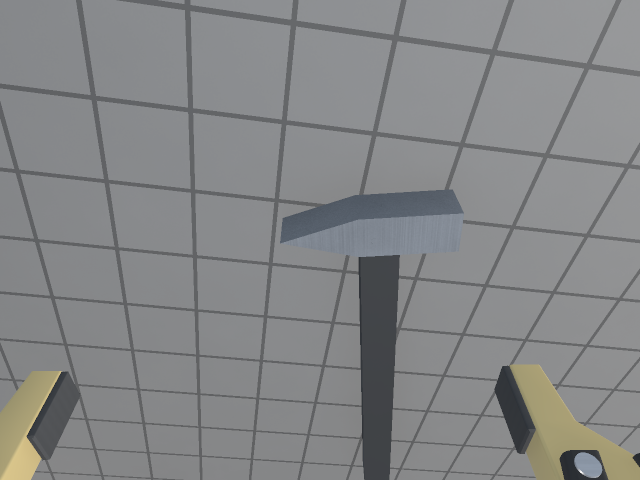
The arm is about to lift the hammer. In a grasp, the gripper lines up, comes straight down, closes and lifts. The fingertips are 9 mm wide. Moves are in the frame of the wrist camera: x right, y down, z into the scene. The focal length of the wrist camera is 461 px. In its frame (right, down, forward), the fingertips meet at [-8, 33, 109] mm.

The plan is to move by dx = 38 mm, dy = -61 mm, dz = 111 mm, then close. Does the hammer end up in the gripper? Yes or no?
No
